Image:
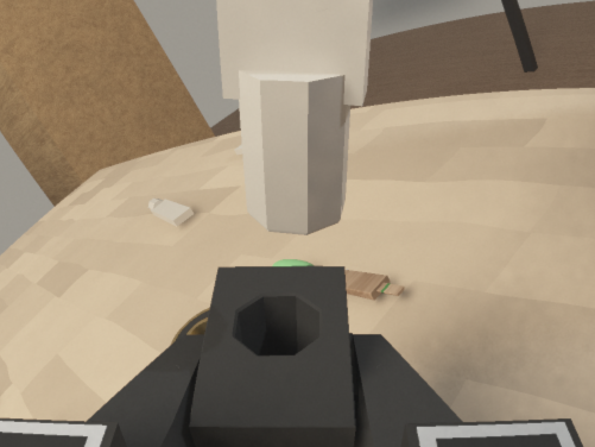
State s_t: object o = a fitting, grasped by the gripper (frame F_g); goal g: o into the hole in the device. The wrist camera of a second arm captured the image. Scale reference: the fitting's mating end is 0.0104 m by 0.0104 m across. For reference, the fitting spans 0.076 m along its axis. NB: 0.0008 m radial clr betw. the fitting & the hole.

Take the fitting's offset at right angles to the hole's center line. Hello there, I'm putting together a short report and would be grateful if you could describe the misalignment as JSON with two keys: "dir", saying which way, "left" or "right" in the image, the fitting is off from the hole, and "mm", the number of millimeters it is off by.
{"dir": "right", "mm": 3}
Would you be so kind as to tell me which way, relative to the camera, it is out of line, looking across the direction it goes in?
Toward the camera
